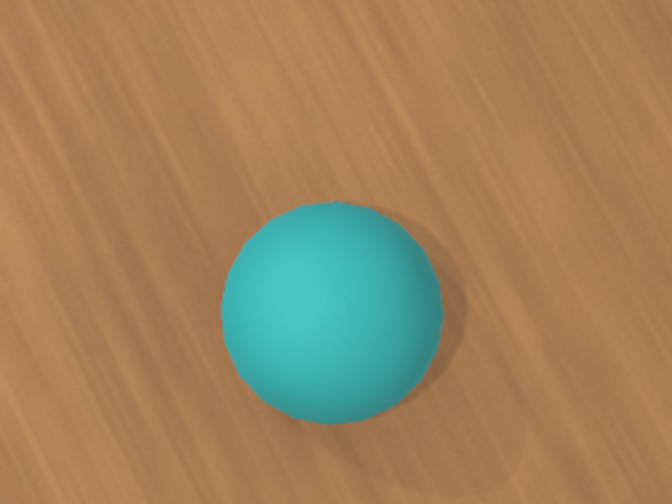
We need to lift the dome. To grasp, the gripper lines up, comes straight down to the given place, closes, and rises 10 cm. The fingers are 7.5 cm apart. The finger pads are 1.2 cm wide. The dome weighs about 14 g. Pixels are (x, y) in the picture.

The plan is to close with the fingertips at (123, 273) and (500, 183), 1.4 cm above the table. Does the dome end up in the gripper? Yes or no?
No
